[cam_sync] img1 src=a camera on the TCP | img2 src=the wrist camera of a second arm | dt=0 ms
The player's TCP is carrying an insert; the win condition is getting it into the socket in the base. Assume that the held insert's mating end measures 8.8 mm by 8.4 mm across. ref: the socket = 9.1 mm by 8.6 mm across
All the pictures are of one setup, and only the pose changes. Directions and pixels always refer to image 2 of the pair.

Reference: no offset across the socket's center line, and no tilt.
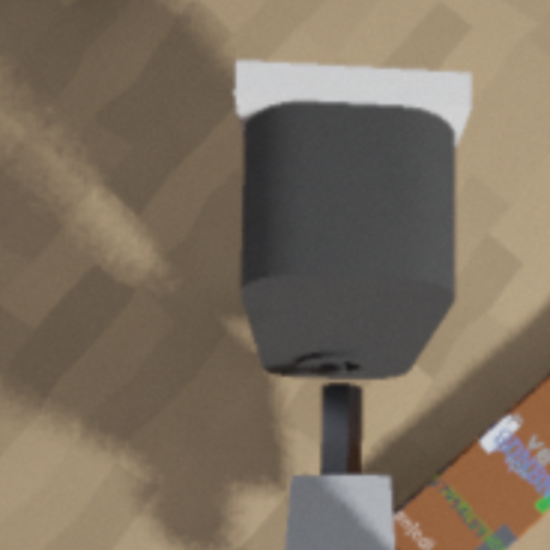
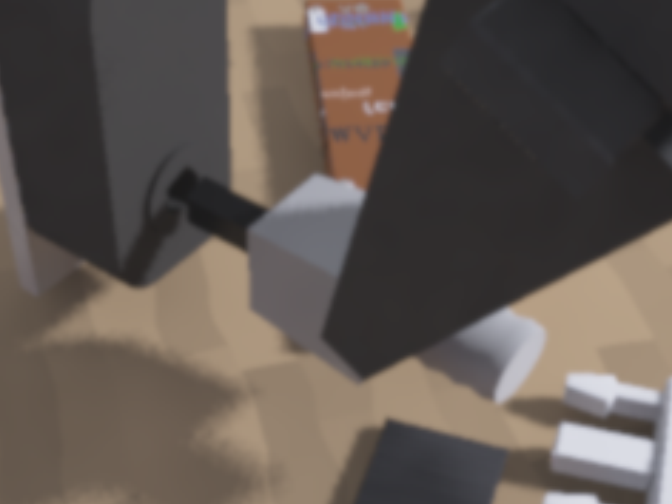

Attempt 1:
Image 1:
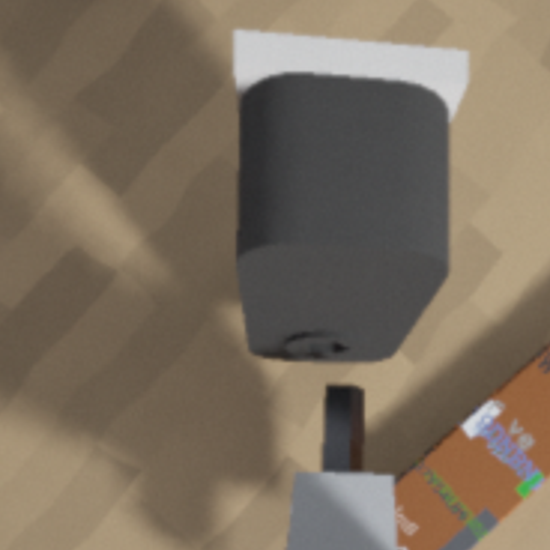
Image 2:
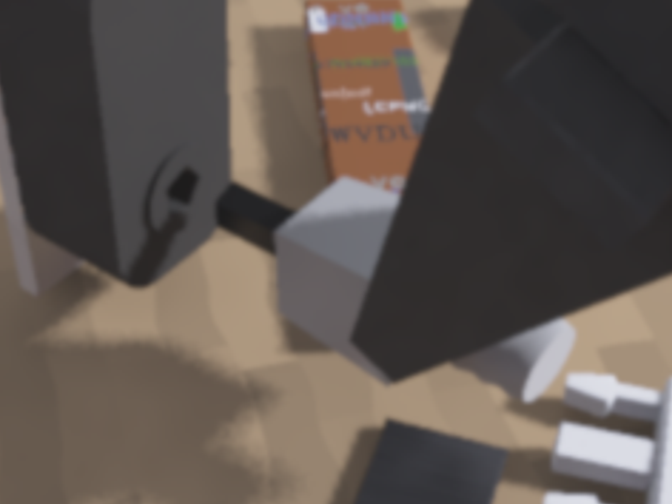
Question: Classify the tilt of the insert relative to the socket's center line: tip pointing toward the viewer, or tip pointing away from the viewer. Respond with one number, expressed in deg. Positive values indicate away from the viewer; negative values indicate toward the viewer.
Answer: 2.2
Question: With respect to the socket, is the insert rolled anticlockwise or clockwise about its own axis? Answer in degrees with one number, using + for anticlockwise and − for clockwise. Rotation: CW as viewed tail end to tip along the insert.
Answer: 0.4
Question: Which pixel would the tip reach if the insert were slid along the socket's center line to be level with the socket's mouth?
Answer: [195, 186]
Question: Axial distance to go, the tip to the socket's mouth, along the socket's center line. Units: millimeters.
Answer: 8 mm

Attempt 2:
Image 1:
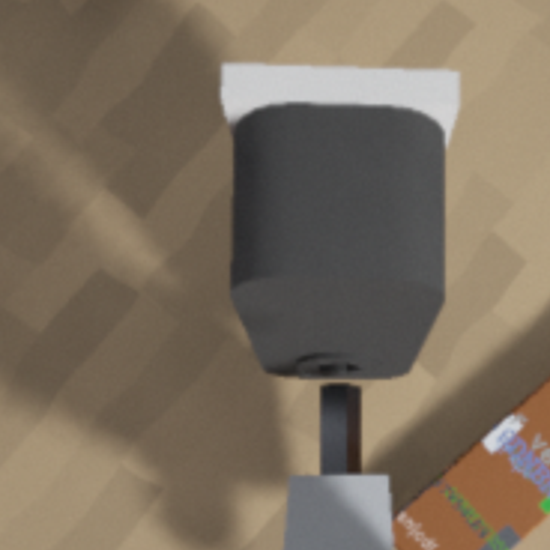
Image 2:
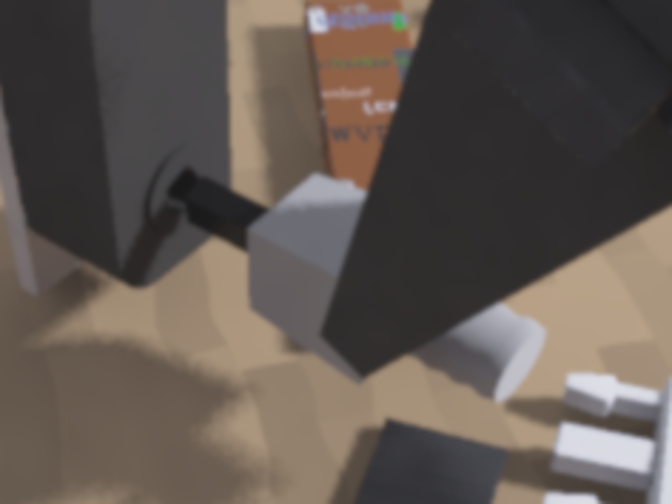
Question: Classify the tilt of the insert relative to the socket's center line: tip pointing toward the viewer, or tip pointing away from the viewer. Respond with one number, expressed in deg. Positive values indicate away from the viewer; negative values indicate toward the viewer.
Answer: -0.4
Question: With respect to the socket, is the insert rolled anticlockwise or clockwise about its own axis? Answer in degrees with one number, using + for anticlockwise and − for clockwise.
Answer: 0.0
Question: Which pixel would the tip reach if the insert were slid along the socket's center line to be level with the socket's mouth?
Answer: [182, 190]
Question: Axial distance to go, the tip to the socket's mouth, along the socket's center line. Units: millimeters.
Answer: 4 mm

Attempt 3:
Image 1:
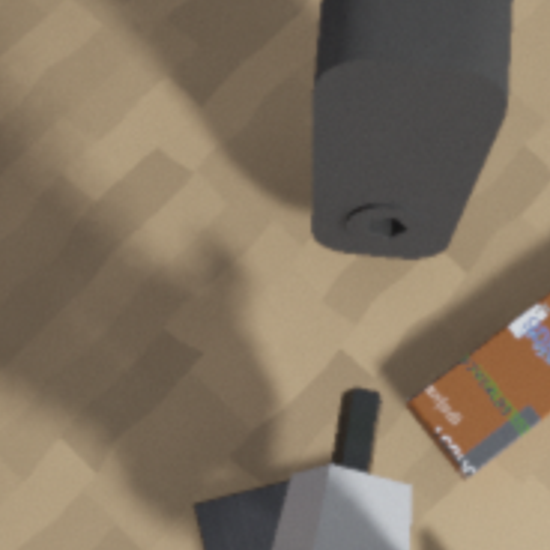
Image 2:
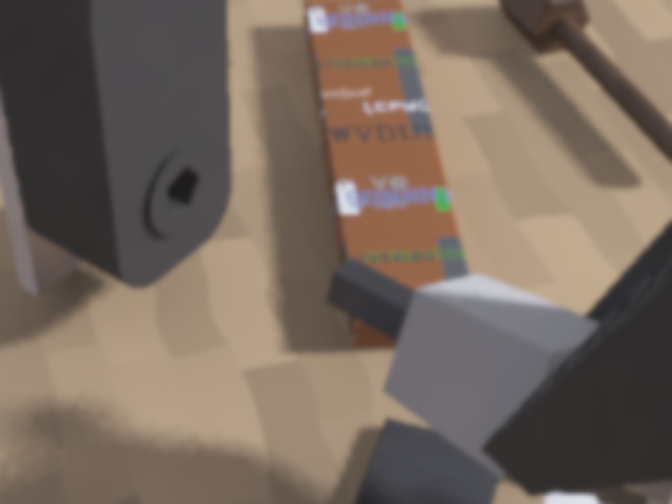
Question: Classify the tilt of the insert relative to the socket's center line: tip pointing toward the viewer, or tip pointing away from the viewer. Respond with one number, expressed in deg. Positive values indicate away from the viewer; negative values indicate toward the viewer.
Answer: 6.2
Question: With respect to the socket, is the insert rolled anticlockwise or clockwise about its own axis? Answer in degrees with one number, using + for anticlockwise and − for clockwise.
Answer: -25.1
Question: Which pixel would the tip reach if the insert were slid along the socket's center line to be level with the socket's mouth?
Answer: [174, 195]
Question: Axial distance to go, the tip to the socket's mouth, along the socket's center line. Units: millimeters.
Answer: 37 mm

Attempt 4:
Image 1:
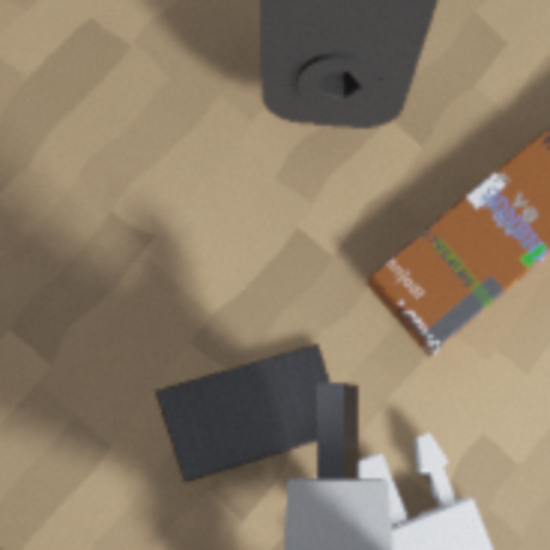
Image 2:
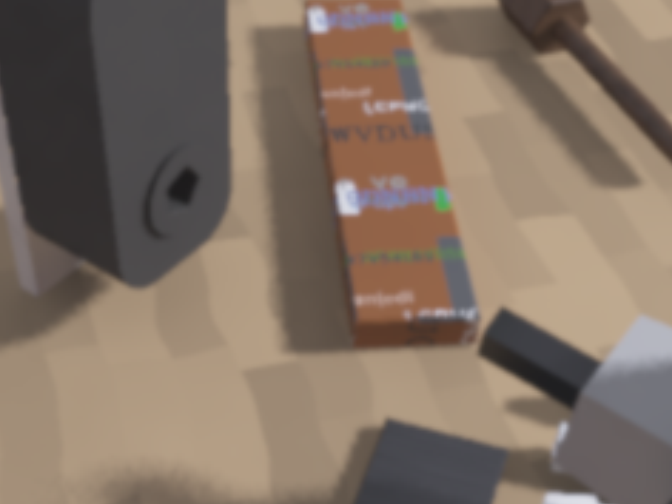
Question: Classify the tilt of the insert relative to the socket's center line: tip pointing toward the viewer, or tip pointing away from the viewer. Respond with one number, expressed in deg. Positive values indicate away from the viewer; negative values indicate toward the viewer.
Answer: -5.3
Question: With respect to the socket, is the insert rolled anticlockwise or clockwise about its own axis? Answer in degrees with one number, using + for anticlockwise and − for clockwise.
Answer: 3.3
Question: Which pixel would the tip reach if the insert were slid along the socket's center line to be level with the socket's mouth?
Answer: [180, 170]
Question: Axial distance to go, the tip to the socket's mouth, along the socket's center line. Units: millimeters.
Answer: 64 mm
